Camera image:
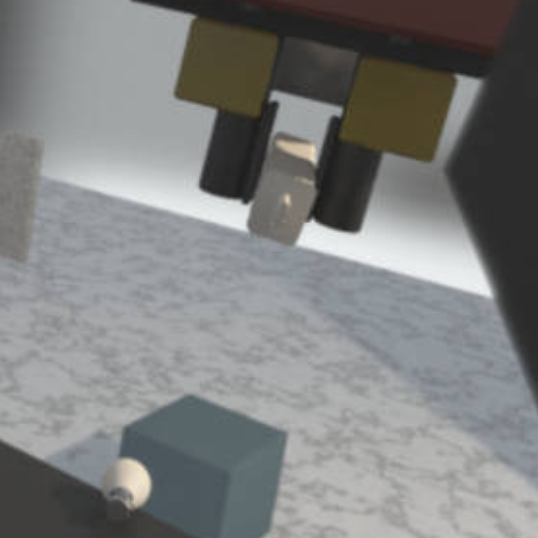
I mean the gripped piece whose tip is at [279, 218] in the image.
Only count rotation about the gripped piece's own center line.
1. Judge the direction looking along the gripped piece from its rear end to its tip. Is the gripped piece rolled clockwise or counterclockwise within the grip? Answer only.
Counterclockwise
